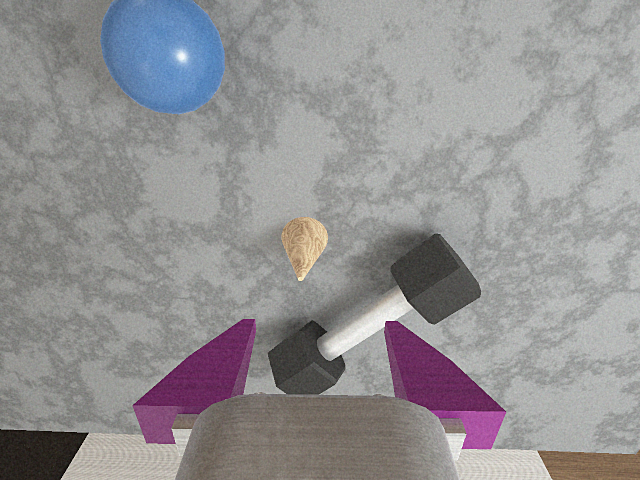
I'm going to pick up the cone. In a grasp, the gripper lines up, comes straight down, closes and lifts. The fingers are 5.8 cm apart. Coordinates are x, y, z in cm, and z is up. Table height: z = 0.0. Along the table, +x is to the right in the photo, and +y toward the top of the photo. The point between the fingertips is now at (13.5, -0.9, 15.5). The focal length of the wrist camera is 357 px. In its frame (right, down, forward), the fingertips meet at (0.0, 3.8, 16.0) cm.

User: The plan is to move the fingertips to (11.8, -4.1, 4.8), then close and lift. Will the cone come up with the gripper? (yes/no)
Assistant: no
